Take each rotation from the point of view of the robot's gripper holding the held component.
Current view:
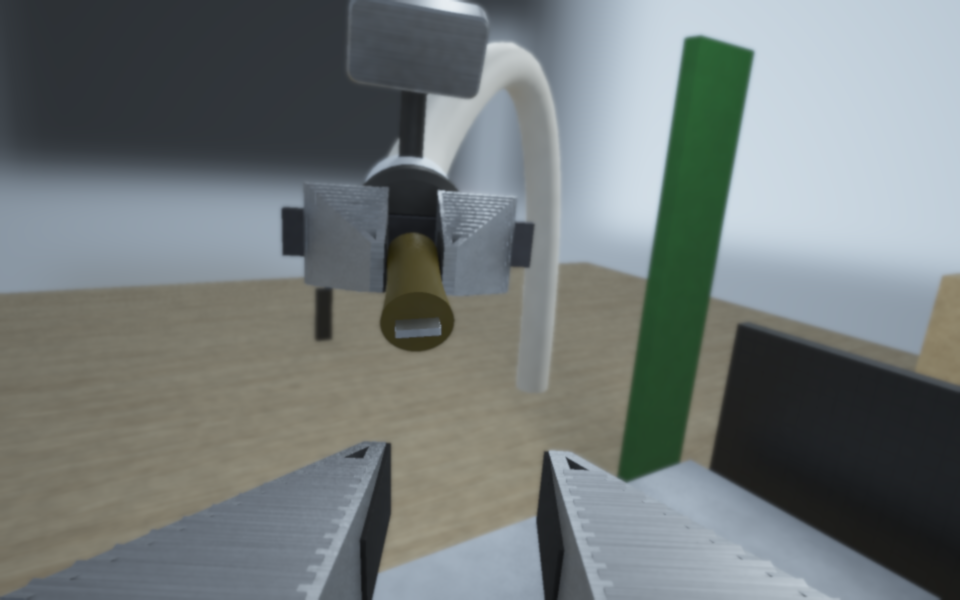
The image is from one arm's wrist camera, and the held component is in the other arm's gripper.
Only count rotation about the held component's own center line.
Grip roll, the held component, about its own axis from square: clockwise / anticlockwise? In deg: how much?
6° clockwise
